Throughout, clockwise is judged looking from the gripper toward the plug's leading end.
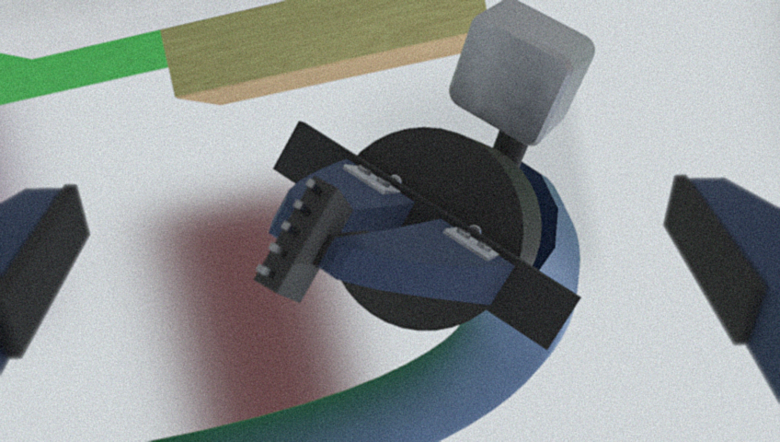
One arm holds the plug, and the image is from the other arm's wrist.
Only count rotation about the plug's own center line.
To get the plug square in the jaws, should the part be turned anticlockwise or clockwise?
anticlockwise

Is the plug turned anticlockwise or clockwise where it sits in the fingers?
clockwise
